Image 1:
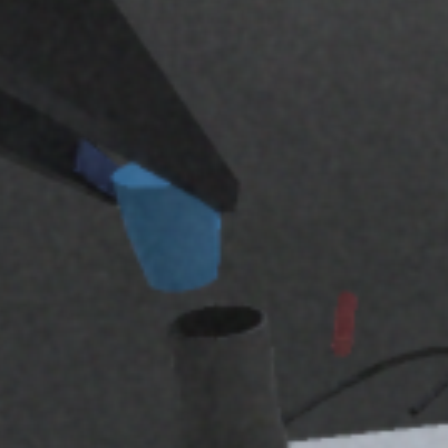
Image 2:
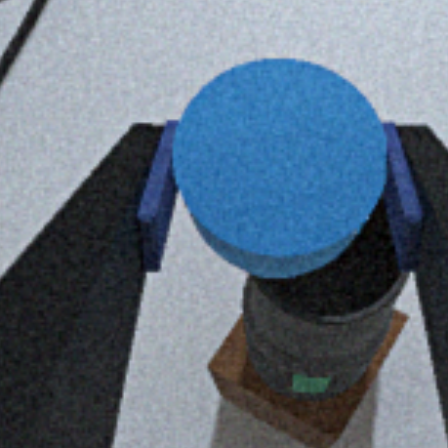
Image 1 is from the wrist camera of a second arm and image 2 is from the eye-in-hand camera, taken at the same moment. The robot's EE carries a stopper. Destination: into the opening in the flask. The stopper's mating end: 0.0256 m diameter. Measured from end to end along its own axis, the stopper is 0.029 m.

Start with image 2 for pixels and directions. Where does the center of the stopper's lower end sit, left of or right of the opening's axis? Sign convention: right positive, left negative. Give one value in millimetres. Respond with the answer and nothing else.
-9.4
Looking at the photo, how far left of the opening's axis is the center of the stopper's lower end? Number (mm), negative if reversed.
+9.4
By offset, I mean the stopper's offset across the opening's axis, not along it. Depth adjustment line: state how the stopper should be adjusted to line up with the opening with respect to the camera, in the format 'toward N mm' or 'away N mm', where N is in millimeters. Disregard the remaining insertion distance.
away 1.0 mm
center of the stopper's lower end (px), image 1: [183, 277]
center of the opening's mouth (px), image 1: [217, 320]
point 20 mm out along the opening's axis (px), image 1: [206, 249]
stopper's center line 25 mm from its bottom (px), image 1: [166, 185]
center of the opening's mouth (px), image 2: [330, 243]
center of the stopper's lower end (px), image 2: [275, 219]
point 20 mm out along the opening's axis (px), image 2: [339, 199]
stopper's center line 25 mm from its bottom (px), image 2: [279, 162]
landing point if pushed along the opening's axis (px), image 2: [275, 243]
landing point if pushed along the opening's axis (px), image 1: [189, 317]
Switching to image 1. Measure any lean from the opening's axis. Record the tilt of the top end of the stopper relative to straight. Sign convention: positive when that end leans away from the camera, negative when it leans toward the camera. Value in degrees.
-4°
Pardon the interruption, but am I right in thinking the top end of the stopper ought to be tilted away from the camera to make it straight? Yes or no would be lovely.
Yes
